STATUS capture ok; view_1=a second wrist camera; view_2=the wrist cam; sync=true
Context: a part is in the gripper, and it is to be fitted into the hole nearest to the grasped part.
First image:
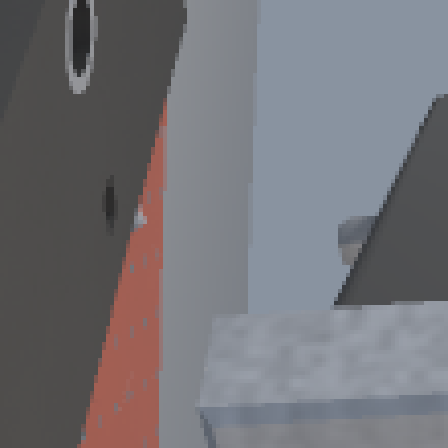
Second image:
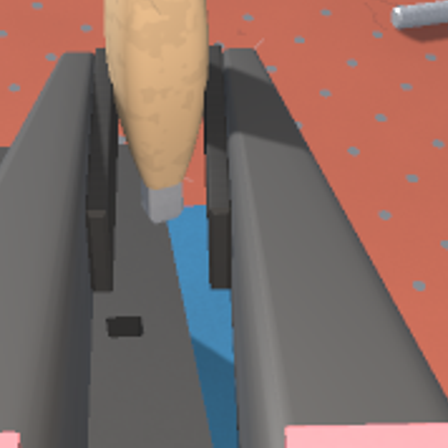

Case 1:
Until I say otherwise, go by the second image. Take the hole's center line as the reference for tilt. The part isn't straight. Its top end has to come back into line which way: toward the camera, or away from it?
toward
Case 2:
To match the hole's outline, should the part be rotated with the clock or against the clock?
with
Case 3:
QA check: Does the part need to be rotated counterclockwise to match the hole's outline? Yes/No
No
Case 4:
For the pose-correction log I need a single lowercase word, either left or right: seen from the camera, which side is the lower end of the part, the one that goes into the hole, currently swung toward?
right
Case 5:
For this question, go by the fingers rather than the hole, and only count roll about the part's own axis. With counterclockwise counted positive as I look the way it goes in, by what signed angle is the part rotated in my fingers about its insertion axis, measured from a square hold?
21°
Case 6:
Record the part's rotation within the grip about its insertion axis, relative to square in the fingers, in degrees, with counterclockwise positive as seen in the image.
+21°
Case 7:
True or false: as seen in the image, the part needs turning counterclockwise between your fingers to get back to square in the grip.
False
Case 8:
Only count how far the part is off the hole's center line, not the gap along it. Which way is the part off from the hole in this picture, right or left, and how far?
Right, 3.2 mm
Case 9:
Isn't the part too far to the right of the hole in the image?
Yes
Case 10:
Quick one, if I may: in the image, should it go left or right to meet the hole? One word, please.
left
